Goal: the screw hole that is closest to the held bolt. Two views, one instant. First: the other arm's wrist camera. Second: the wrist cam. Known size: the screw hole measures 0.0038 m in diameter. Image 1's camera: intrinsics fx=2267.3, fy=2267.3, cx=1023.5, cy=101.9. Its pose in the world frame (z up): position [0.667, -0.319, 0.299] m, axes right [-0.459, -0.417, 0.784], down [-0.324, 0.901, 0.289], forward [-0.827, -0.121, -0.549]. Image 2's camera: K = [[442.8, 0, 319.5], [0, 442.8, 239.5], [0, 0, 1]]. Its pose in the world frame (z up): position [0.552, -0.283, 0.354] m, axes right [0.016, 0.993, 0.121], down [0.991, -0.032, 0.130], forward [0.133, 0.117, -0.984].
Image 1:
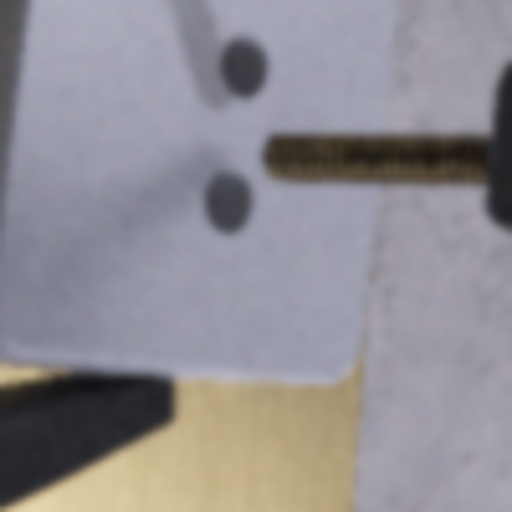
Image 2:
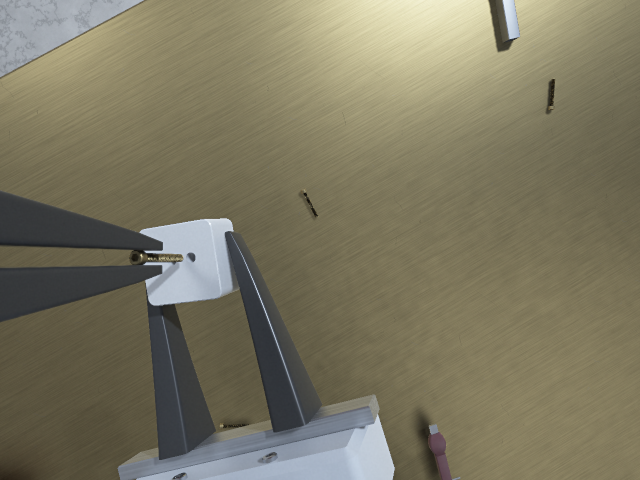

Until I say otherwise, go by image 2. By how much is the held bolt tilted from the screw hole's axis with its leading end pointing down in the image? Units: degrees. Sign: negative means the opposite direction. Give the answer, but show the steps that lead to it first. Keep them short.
Leading end at (180, 258)
20 mm back along its center line: (144, 257)
If it were straight, that would be at (145, 264)
The difference has a component of 6.7 px up in the image
At about 3.23 px/mm, that's 6.7 / 3.23 = 2.1 mm
Its rear end leans asin(2.1 / 20) = 6° that way, so its leading end points down in the image
=> 6

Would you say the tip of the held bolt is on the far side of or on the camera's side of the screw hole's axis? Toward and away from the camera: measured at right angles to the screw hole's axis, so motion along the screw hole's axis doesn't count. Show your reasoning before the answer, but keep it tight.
Image 2: leading end at (180, 258), screw hole at (190, 257)
Image 1: leading end at (276, 157), screw hole at (229, 201)
Let g be the gap along the axis, d the offset away from image 2's camera, and s the offset downward in image 2
s ≈ -0.6 mm
In image 2 it looks 3.6 mm out along the axis: 0.51 g + 0.86 d = 3.6
In image 1 it looks 2.5 mm out along the axis: 0.72 g + 0.07 d - 0.69 s = 2.5
Solving: g = 2.6 mm, d = 2.6 mm
=> Far side
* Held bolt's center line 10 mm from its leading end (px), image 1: (428, 159)
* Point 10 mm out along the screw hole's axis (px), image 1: (367, 200)
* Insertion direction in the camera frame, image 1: [-0.91, 0.02, 0.41]
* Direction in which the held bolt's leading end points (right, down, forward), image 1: [-0.95, 0.00, 0.32]
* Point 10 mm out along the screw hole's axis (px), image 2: (175, 260)
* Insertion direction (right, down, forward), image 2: [0.24, -0.06, 0.97]
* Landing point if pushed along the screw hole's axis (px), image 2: (184, 257)
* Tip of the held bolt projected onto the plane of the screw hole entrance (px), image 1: (240, 157)

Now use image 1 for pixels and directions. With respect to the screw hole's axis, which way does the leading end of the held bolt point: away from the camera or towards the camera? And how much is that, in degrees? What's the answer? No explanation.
Towards, 6°

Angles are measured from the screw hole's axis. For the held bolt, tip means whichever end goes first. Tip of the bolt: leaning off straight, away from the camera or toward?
Toward

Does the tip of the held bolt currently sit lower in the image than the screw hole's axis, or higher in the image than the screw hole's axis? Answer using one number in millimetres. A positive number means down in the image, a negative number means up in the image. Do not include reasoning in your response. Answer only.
-2.5

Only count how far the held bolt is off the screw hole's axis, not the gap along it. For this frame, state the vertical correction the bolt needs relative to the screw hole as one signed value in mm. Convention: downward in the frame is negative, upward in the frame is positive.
-2.5 mm
